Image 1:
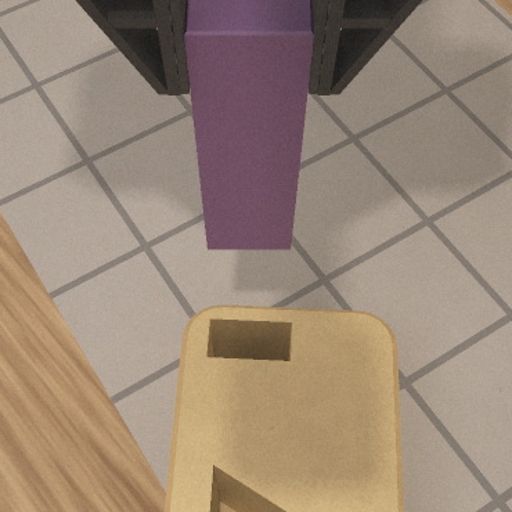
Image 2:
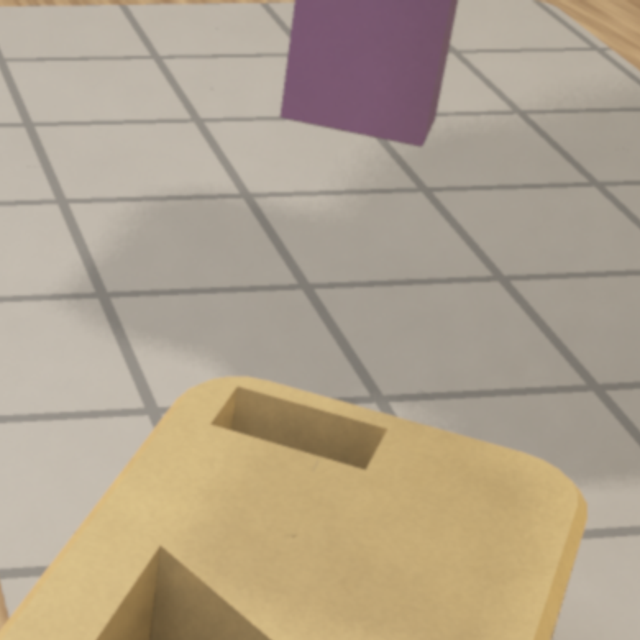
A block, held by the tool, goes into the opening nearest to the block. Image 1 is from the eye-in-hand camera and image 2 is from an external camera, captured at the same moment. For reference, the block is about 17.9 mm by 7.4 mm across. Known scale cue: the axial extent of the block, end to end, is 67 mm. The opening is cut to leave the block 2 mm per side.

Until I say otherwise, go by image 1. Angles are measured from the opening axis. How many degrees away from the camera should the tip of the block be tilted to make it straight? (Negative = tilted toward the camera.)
-6°
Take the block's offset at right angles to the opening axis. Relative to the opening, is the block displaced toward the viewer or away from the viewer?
Away from the viewer
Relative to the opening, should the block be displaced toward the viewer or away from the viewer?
Toward the viewer
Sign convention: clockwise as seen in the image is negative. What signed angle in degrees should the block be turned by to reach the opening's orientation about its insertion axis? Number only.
-3
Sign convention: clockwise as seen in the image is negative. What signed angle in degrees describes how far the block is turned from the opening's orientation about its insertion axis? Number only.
3
